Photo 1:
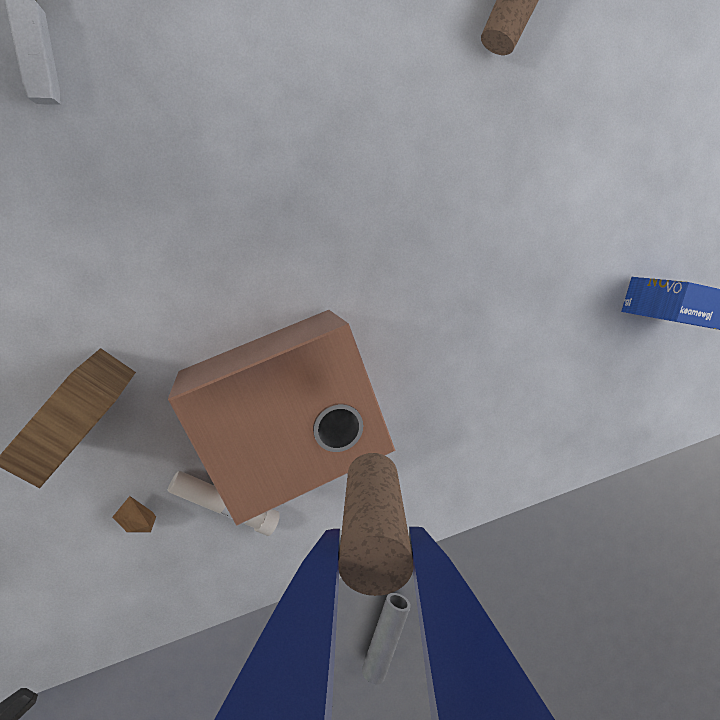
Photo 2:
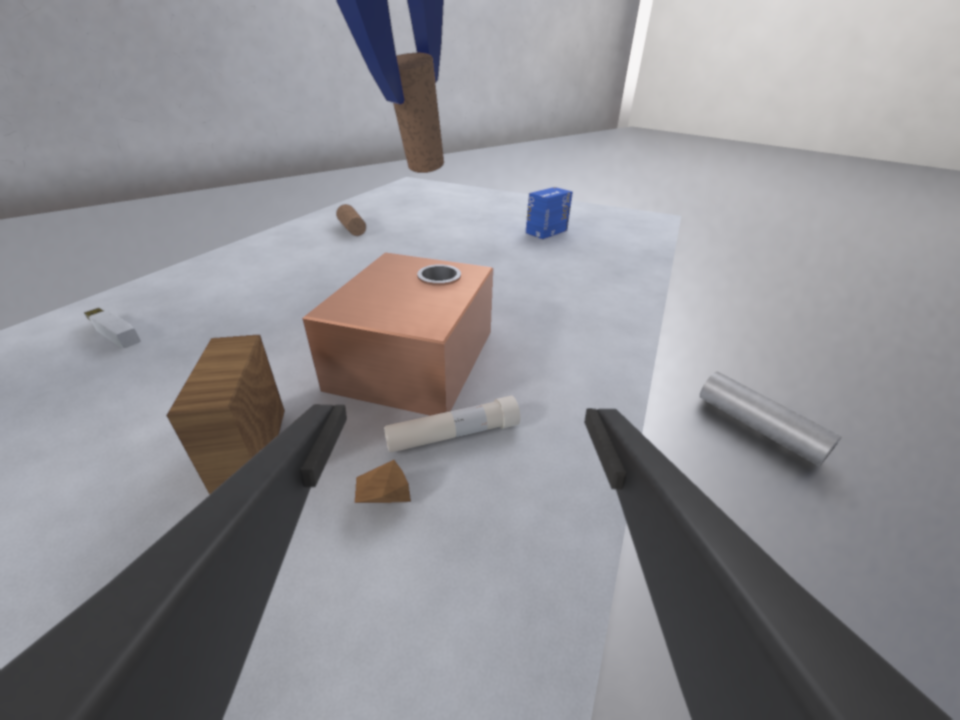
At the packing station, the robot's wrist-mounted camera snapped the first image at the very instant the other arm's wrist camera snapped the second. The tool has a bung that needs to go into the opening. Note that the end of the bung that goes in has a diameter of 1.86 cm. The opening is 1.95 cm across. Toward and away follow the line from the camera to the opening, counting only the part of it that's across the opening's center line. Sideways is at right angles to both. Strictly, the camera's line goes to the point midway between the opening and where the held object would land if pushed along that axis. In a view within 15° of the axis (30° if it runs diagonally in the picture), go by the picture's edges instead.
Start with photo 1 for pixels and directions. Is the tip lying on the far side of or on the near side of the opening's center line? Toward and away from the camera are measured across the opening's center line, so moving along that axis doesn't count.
Near side
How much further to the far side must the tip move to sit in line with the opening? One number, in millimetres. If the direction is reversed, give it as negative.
5.0
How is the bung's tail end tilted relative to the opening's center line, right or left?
Left
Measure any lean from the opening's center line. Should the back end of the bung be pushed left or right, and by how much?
Right, 16°
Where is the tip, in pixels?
(372, 474)
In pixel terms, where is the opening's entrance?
(338, 428)
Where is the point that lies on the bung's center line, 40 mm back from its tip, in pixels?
(375, 560)
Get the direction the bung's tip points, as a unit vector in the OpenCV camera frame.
[0.01, -0.33, 0.94]
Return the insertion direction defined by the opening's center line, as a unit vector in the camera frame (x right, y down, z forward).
[-0.27, -0.25, 0.93]
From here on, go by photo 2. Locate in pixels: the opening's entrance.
(439, 273)
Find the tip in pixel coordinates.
(426, 163)
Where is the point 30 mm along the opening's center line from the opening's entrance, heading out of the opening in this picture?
(437, 218)
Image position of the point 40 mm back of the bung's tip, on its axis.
(409, 67)
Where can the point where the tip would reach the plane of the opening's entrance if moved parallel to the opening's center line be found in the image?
(431, 270)
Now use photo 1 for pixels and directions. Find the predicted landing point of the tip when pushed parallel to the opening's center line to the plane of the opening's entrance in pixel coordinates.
(337, 417)
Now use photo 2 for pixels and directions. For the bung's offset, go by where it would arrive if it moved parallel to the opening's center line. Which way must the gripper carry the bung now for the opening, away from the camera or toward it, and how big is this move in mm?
Toward the camera, 3.4 mm.
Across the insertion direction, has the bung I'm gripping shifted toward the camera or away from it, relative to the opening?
It has shifted away from the camera.
